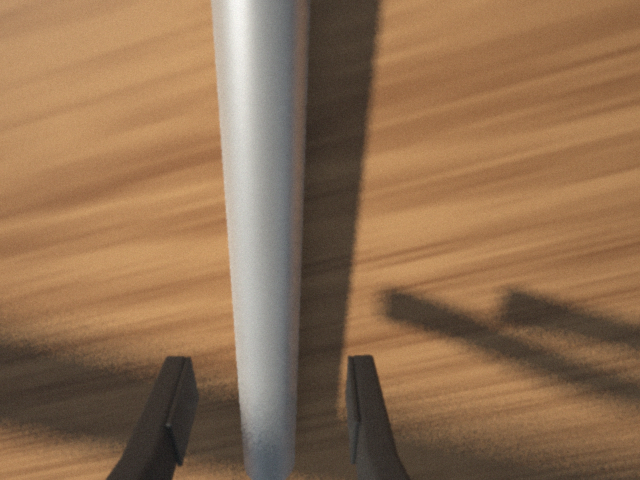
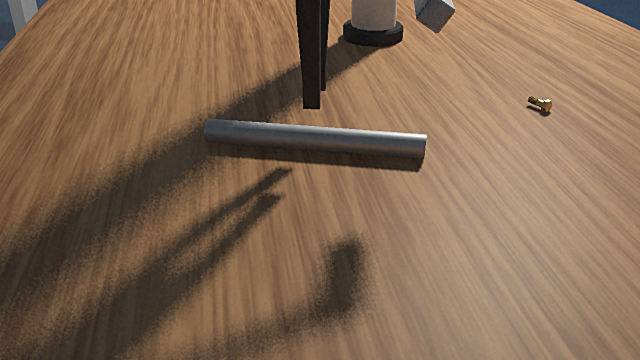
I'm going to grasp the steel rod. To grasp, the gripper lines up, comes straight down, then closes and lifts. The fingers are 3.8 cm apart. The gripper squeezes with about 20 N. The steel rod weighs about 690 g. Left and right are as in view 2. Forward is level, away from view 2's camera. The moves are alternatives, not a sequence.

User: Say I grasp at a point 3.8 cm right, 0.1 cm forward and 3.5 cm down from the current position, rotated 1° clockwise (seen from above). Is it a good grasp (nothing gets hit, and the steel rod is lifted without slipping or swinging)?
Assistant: No

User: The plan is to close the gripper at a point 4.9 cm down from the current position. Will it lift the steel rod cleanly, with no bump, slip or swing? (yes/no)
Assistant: yes

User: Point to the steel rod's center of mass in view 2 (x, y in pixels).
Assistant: (313, 138)

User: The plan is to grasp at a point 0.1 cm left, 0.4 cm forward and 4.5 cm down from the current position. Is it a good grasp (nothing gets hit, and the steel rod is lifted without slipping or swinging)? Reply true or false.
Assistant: true

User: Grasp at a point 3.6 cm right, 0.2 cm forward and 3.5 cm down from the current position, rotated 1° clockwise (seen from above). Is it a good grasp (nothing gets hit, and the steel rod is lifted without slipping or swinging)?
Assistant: No

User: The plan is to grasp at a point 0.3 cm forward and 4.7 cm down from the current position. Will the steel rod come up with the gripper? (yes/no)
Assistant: yes

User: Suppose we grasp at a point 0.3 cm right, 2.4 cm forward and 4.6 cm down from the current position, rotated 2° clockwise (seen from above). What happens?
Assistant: A finger hits the steel rod on the way in.

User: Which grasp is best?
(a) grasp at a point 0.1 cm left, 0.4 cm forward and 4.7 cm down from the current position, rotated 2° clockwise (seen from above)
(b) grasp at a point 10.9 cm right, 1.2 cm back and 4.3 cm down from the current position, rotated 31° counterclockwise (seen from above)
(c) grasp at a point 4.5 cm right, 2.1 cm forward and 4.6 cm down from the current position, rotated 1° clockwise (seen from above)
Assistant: (a)

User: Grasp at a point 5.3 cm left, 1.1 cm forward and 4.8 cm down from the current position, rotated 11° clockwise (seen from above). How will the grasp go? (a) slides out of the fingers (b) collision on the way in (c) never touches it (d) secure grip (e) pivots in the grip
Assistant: e

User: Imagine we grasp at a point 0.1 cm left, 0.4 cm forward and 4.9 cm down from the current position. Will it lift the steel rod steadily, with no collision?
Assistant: Yes

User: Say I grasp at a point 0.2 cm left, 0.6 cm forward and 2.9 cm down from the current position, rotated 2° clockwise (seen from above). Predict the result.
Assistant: The fingers miss it, and close on air.
